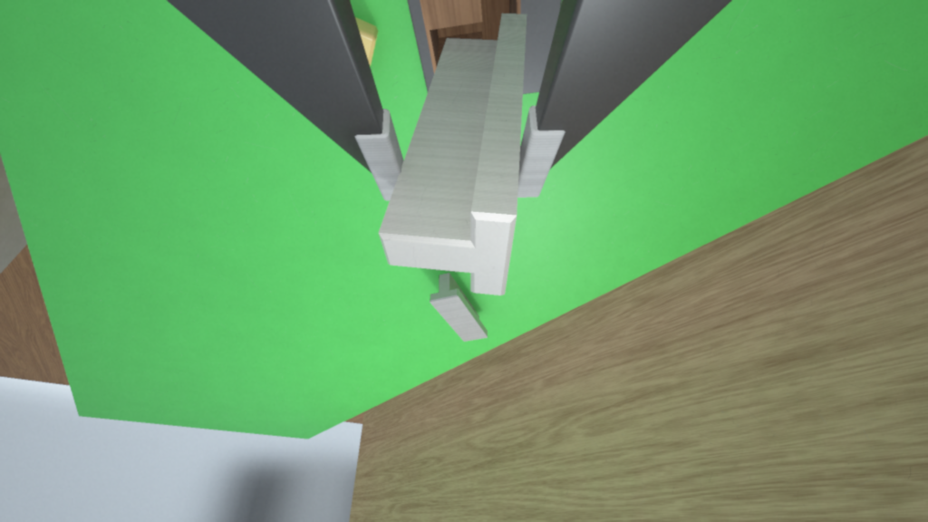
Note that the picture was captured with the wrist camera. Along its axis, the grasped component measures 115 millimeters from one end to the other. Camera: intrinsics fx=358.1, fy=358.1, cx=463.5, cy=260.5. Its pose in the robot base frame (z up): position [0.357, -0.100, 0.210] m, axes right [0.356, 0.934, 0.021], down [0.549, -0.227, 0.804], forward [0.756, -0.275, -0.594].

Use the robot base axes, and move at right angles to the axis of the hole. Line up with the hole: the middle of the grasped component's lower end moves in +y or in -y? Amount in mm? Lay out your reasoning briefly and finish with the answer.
Move right ≈ -4.0 mm, along [0.22, 0.98, 0.00]
Move away from the camera ≈ -2.6 mm, along [0.98, -0.22, 0.00]
y: -4.0 × 0.98 + -2.6 × -0.22 = -3.3 mm
So: -y, 3.3 mm

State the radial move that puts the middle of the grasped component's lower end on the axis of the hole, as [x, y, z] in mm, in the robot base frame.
[-3.4, -3.3, 0.0]

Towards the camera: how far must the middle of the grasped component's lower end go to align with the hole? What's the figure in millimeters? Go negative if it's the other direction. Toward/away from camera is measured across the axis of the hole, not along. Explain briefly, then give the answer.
Tip at (484, 54), hole at (474, 45)
Gap along the axis ≈ 4.5 mm
Pushed straight in, it lands at (484, 49)
Its miss has a component of 6.1 px away from the camera
Scale that way ≈ 2.35 px/mm
Offset = 6.1 / 2.35 = 2.6 mm
So: +2.6

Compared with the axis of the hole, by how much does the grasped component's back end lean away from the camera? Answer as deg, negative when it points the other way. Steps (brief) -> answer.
Tip at (484, 54)
50 mm back along its center line: (472, 117)
If it were straight, that would be at (492, 117)
The difference has a component of 2.6 px towards the camera
At about 2.49 px/mm, that's 2.6 / 2.49 = 1.0 mm
Its back end leans asin(1.0 / 50) = 1° that way, so its tip points away from the camera
So: -1

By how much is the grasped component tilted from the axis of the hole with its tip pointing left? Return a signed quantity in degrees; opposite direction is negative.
-8

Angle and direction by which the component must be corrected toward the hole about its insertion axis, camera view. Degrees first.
7° counterclockwise

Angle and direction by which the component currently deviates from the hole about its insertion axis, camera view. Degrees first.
7° clockwise

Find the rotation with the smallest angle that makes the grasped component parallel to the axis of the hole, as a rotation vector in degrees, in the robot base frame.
[-8, 3, 0]
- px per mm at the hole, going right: 2.2
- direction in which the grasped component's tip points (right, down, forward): [0.12, -0.80, 0.59]
